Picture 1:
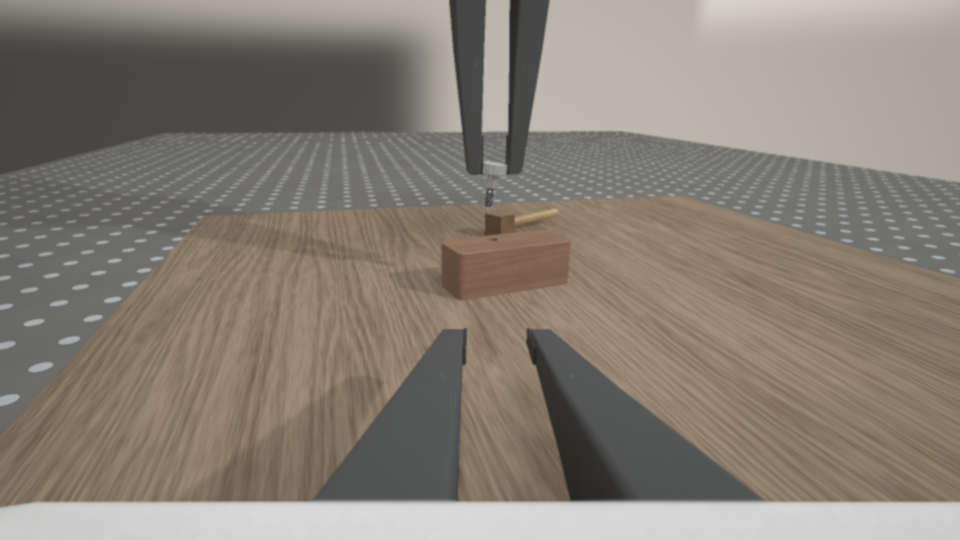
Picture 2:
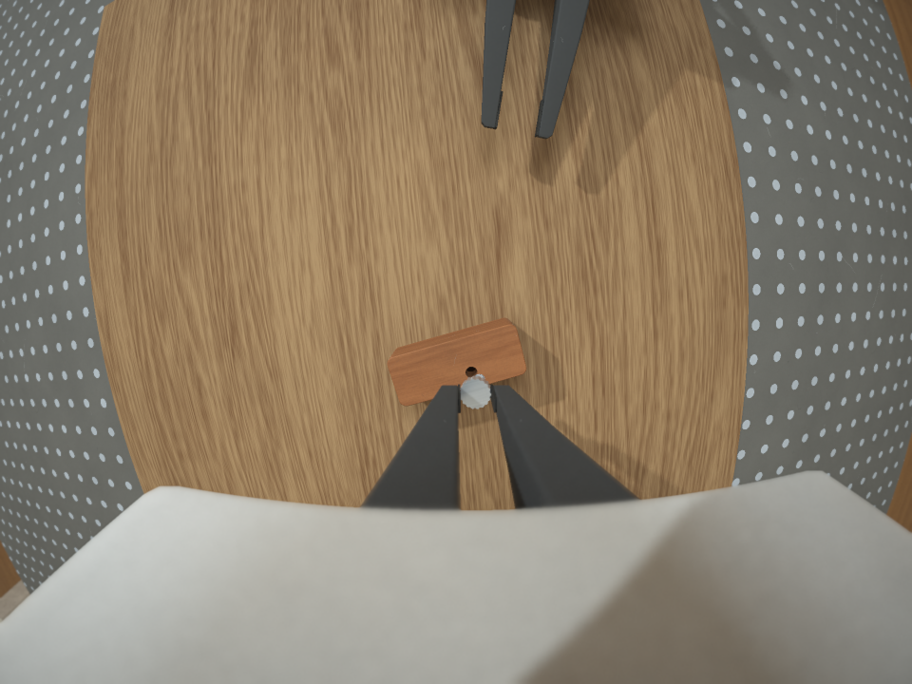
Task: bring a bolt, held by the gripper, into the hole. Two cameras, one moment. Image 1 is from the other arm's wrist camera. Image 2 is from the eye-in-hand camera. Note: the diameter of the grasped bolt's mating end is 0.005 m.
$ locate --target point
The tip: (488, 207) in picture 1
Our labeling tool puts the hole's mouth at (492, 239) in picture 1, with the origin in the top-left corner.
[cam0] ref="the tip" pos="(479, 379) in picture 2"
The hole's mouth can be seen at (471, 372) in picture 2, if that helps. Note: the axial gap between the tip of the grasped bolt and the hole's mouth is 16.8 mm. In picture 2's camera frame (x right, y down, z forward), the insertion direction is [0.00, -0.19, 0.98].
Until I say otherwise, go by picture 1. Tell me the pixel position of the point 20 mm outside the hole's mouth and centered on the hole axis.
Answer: (493, 199)
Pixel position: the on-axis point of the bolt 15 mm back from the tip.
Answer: (492, 176)
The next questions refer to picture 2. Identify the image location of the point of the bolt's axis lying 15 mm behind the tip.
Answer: (476, 389)
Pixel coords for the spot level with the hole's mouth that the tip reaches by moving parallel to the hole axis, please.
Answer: (477, 369)
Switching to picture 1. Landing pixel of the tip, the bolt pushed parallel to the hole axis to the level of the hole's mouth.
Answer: (487, 240)
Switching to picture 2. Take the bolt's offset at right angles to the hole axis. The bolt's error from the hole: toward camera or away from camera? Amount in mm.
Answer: Toward camera, 0.9 mm.
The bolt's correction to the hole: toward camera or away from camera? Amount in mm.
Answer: Away from camera, 0.9 mm.
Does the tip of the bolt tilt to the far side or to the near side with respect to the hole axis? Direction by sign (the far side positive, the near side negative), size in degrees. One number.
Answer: 2
